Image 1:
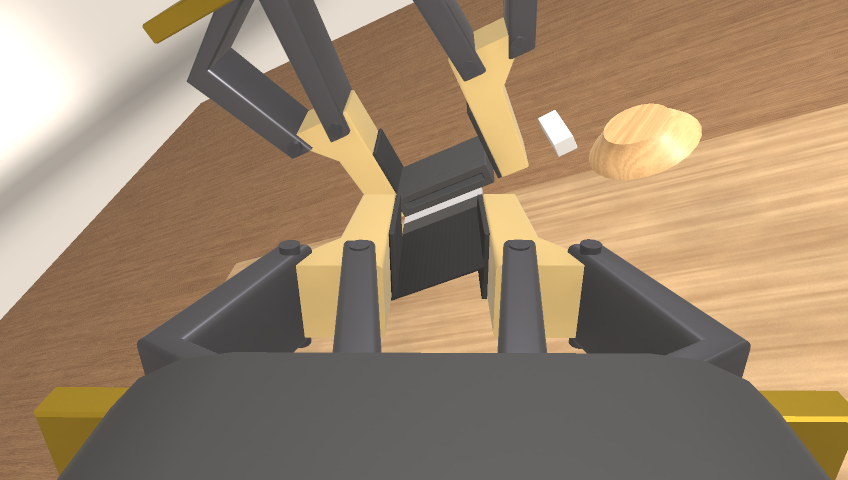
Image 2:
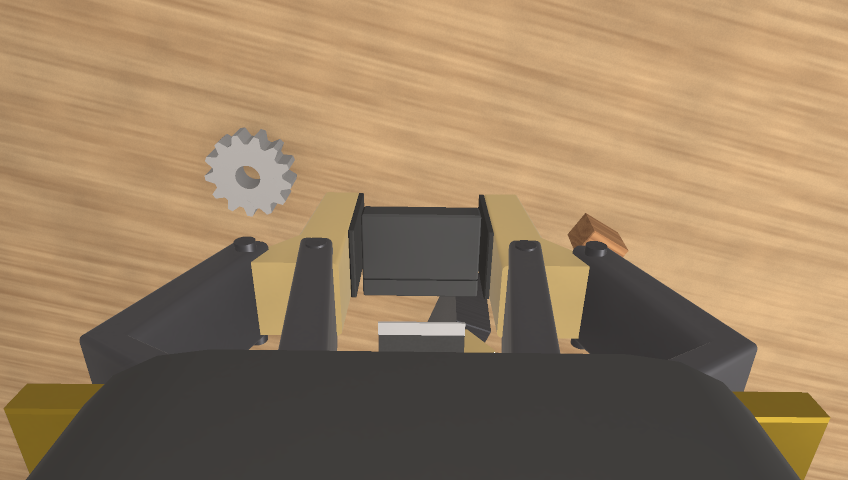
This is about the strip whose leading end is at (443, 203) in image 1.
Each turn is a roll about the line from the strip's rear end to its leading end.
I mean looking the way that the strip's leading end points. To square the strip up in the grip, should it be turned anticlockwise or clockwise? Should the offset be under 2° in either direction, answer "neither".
Clockwise
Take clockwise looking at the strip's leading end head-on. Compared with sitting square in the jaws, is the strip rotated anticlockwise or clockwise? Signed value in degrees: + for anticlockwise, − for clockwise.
-25
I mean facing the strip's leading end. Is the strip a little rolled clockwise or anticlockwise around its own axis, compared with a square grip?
Clockwise
